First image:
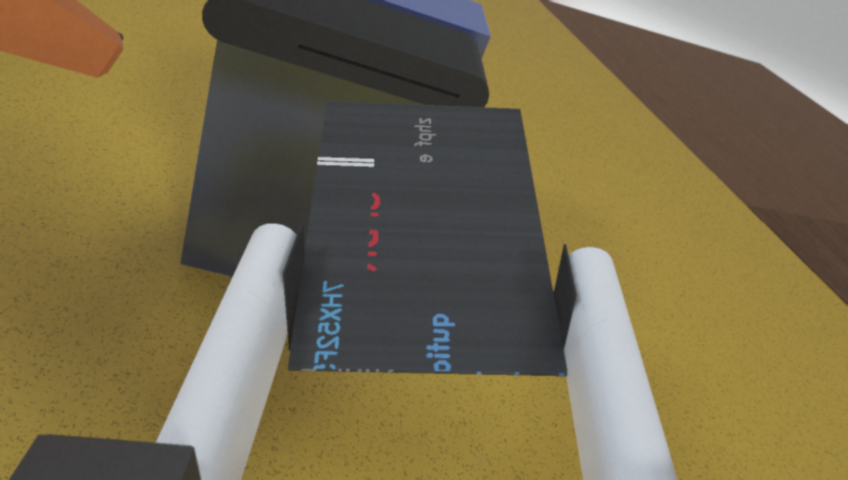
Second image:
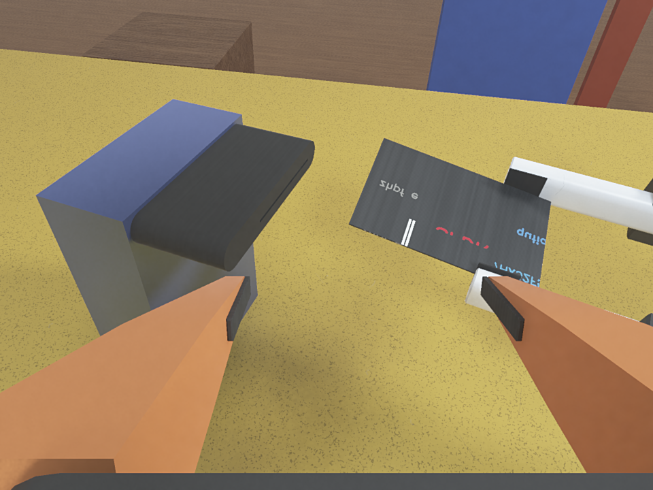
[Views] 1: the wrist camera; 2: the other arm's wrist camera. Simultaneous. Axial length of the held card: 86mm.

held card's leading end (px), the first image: [424, 105]
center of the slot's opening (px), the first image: [380, 71]
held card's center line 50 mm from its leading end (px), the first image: [426, 236]
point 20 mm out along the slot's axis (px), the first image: [378, 96]
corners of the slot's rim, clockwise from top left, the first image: [302, 45], [456, 93], [455, 97], [301, 48]
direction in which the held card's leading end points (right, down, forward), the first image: [-0.01, -0.73, 0.68]
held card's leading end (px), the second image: [367, 178]
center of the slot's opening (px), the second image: [285, 187]
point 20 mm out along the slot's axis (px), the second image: [325, 198]
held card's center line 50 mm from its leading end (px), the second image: [469, 218]
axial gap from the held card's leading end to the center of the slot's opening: 35.9 mm
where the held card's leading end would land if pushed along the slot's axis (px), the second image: [295, 161]
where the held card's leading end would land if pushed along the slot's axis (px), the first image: [422, 60]
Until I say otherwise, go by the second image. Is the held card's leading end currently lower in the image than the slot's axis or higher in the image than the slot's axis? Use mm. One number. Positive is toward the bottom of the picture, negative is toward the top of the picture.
-13.3
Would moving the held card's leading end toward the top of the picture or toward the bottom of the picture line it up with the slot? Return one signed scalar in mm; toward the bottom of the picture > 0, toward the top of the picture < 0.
13.3
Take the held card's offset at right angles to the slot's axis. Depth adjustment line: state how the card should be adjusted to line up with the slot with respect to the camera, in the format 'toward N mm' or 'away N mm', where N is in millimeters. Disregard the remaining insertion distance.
toward 4.7 mm
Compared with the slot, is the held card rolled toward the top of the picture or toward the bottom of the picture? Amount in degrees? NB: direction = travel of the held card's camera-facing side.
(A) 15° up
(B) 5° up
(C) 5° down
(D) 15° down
D
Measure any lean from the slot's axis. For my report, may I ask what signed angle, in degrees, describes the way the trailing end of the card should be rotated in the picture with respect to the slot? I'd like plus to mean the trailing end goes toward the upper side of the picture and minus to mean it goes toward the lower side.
+7°
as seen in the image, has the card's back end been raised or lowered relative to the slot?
it's been lowered.
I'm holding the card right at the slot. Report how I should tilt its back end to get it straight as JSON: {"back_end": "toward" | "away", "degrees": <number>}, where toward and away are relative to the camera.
{"back_end": "toward", "degrees": 10}
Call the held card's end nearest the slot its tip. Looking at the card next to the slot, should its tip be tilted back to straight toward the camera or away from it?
Its tip should be tilted back away from the camera.
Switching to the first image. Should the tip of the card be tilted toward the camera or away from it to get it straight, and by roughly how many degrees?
Away from the camera, 12°
